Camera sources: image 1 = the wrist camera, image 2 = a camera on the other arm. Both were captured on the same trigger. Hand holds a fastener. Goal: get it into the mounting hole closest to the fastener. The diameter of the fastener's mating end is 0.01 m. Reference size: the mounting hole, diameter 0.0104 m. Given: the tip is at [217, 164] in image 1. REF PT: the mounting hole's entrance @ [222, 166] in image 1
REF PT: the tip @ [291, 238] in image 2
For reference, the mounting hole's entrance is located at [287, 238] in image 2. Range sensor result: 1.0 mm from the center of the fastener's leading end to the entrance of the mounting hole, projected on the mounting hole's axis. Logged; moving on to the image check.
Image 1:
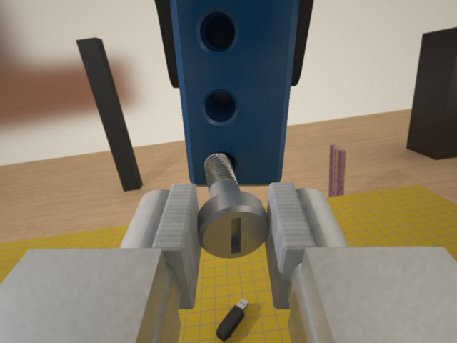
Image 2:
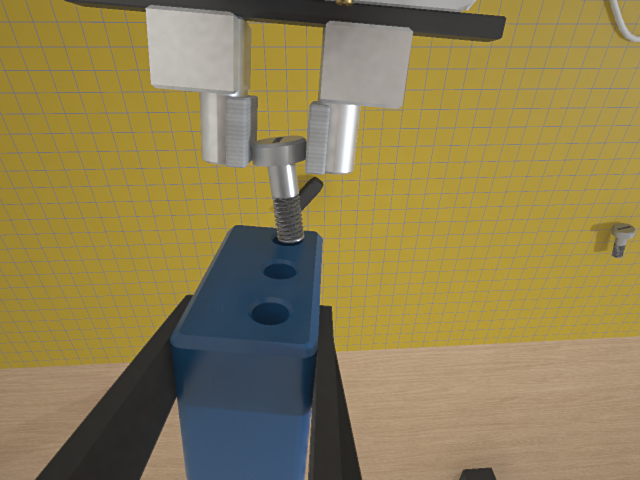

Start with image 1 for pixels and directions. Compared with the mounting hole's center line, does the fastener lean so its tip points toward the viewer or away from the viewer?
Toward
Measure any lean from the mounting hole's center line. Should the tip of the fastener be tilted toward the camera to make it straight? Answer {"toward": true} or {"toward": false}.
{"toward": false}
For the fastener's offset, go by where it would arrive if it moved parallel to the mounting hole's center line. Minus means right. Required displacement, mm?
-2 mm
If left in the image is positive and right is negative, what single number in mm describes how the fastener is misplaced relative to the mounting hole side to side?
+2 mm
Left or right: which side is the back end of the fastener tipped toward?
Right
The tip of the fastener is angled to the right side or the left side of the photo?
It is angled to the left side.
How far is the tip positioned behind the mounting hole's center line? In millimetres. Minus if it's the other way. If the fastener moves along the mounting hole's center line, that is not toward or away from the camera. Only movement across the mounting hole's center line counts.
-1
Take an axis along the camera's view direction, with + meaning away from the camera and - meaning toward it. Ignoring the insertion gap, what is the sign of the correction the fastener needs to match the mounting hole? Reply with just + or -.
+
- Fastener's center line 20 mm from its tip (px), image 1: [226, 198]
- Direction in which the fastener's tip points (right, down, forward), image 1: [-0.17, -0.55, 0.82]
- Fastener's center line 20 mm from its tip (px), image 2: [284, 184]
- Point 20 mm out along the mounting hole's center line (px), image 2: [289, 187]
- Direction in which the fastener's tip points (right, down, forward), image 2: [0.10, 0.92, 0.37]
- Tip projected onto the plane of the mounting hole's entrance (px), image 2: [291, 240]
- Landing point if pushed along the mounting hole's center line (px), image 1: [217, 162]
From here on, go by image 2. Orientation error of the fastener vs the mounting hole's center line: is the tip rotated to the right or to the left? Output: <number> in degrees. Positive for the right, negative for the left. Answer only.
10
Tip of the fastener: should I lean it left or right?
Left.
